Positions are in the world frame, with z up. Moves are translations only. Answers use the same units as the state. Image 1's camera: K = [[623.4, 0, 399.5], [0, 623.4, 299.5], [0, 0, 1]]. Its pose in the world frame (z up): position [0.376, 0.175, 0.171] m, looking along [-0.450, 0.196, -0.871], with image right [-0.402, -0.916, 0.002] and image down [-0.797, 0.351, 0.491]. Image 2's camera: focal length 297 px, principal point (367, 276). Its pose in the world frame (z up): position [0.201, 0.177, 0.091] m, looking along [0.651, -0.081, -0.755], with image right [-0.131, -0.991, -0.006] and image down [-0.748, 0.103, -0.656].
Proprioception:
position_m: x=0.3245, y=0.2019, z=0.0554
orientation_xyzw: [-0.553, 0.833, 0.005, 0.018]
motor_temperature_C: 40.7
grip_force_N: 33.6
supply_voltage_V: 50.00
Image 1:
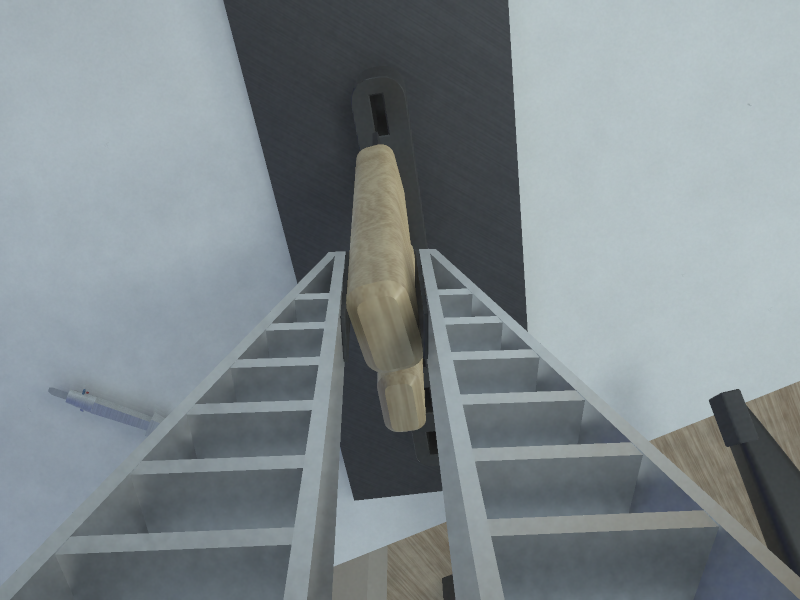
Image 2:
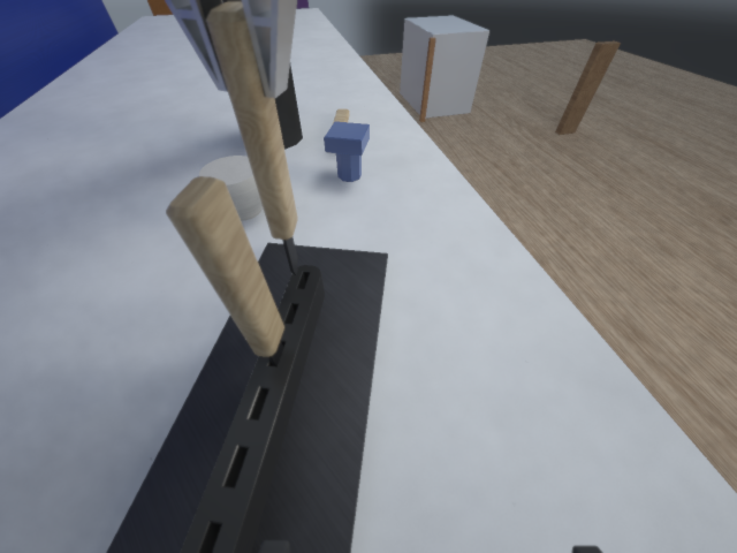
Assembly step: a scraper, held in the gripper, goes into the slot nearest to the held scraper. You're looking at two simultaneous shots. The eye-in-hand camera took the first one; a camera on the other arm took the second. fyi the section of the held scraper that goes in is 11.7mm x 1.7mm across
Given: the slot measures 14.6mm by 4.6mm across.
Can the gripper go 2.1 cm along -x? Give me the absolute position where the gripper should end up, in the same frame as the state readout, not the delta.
x=0.3035, y=0.2019, z=0.0554
